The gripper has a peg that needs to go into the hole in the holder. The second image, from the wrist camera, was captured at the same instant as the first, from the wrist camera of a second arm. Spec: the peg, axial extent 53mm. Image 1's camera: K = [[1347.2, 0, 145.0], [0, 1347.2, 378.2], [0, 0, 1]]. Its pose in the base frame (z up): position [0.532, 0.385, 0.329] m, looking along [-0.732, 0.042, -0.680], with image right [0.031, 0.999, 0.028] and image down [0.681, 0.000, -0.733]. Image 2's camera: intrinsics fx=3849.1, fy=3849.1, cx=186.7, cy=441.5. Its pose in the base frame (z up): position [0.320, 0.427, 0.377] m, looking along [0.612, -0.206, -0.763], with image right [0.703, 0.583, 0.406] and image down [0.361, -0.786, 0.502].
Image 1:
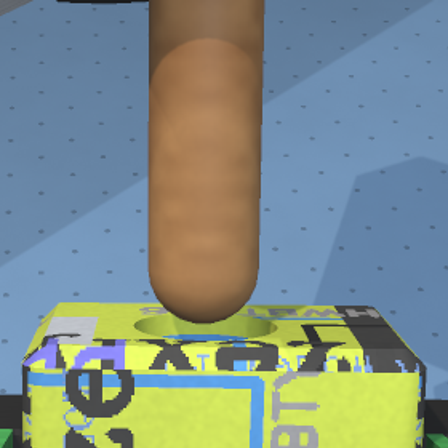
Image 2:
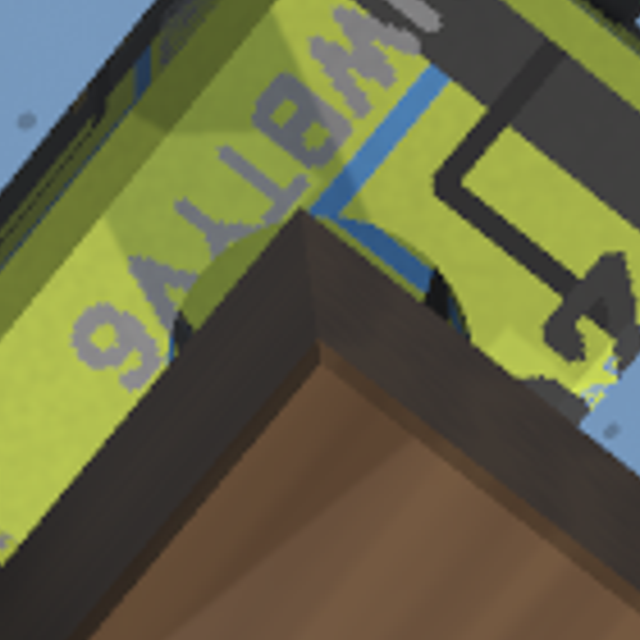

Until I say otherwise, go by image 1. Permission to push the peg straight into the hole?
Yes. It's lined up and straight, so push it straight in.
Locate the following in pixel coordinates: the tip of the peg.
(202, 322)
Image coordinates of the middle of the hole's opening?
(205, 326)
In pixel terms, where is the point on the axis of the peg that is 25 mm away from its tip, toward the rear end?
(205, 61)
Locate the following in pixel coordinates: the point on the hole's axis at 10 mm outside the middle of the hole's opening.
(207, 224)
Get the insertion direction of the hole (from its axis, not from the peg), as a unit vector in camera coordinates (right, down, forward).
[-0.01, 0.97, 0.23]
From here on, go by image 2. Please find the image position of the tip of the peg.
(311, 368)
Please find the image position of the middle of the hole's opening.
(320, 366)
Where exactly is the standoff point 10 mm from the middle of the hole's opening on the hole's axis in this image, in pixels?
(329, 421)
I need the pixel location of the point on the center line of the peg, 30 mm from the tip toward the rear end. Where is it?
(335, 558)
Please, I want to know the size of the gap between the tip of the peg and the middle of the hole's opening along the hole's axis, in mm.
0.3 mm
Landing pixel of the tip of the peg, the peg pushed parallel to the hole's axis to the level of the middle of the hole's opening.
(311, 366)
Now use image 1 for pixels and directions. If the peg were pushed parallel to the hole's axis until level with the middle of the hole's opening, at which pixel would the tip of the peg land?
(202, 325)
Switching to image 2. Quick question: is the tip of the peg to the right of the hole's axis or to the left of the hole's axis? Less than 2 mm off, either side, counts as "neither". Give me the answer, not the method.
neither
